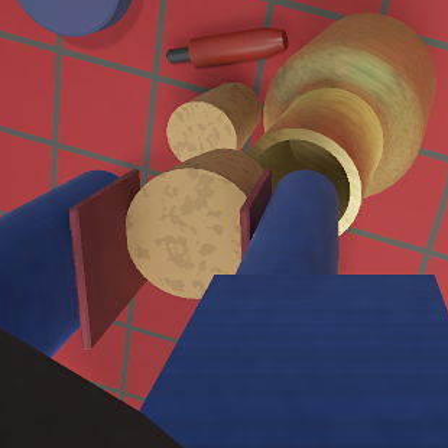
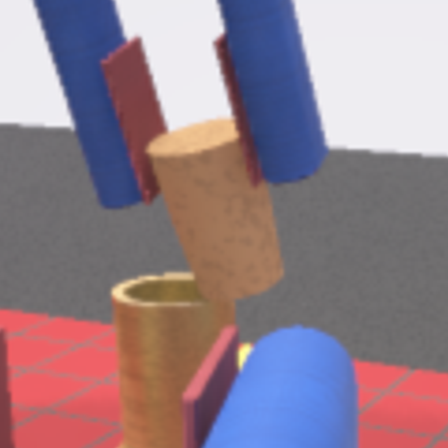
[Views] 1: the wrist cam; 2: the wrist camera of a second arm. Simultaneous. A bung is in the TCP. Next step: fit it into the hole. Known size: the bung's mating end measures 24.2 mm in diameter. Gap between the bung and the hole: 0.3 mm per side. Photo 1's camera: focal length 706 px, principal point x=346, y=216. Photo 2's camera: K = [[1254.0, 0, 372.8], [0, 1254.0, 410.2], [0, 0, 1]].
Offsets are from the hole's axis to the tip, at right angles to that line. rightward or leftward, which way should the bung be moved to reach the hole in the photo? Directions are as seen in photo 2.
leftward
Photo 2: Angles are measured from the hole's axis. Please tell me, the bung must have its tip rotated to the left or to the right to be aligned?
To the left.
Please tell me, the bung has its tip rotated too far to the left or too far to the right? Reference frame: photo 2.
Too far to the right.
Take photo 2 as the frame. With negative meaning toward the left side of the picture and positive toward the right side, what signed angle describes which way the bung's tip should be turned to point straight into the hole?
-13°
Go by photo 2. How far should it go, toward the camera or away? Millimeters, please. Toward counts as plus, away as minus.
-4.7 mm
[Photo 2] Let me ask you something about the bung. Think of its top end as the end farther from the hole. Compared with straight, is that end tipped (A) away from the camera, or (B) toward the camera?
B
